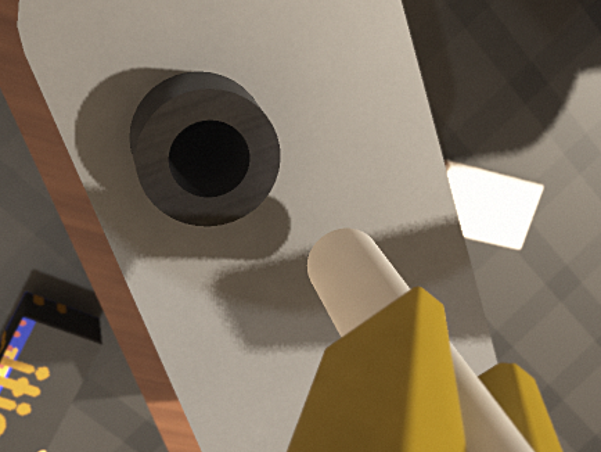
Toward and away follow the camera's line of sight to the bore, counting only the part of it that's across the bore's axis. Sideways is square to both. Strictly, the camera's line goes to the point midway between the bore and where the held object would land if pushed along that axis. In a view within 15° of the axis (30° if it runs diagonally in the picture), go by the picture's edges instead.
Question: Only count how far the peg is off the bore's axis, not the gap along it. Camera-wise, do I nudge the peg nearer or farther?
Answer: nearer

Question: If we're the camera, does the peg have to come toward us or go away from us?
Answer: toward us

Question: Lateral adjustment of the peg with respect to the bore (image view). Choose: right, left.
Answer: Left

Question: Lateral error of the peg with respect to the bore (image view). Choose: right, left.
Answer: Right

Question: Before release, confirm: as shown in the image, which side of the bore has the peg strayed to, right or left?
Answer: Right
